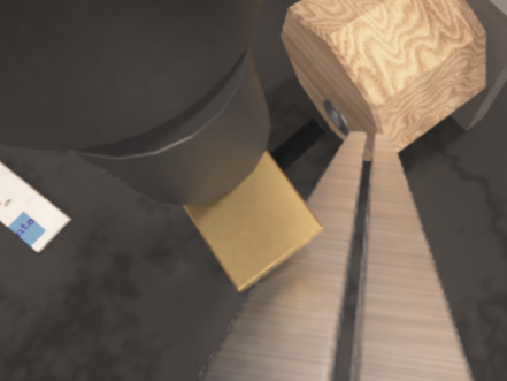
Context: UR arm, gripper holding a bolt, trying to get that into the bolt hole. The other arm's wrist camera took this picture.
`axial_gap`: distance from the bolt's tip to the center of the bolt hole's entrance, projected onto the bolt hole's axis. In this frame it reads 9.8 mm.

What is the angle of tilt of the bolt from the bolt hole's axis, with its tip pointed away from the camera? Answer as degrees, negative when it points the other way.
4.8

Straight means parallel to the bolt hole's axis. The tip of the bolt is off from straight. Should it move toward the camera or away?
toward

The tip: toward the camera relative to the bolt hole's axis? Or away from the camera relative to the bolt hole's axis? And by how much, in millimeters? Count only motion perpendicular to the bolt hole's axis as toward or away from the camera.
Unclear from this view: somewhere between 2.0 mm toward and 9.0 mm away. A closer look or another angle would help.

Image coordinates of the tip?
[319, 126]

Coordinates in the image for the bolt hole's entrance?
[335, 118]

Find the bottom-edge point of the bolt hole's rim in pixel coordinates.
[342, 128]

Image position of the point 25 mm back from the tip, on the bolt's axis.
[282, 157]

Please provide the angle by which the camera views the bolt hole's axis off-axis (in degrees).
75.4 degrees

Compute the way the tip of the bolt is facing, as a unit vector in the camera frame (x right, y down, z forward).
[0.71, -0.62, 0.33]

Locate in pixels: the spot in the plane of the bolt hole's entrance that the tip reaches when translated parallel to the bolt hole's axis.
[333, 116]

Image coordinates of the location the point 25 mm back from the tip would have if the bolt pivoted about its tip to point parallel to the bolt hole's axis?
[279, 153]
